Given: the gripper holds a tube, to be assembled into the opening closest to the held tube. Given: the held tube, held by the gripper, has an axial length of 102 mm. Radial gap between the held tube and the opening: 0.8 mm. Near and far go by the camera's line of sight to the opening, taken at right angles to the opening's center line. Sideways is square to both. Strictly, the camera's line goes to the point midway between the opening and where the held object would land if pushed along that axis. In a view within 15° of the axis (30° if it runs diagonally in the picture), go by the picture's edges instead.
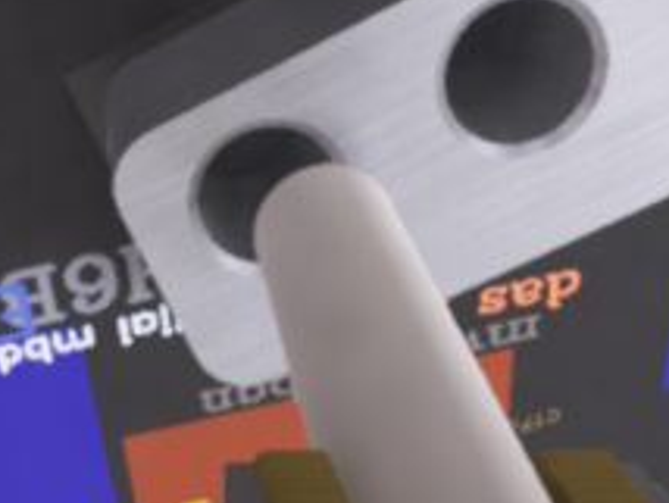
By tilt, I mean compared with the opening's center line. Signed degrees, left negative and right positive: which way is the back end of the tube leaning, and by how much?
-2°

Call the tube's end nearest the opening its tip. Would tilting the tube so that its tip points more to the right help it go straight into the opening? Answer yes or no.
no

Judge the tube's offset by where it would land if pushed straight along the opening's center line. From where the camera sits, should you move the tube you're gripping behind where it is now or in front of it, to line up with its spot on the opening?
In front

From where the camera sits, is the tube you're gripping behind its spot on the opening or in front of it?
Behind

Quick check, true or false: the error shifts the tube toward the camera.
False

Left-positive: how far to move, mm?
5 mm

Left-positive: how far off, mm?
-5 mm

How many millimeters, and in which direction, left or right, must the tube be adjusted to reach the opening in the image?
5 mm, left
